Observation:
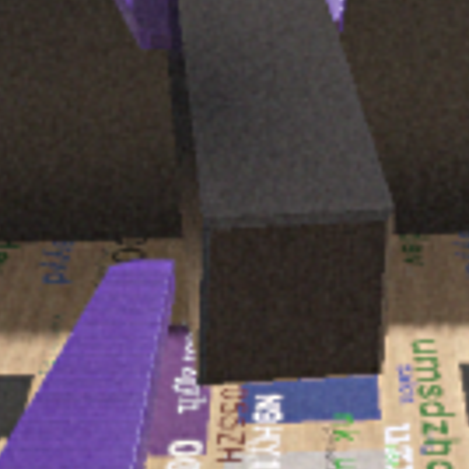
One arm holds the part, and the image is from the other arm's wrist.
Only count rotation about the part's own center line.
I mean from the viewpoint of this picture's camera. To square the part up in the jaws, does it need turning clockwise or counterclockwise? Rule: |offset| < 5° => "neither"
neither
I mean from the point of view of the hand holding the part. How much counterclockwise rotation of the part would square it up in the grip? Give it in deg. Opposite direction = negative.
-2
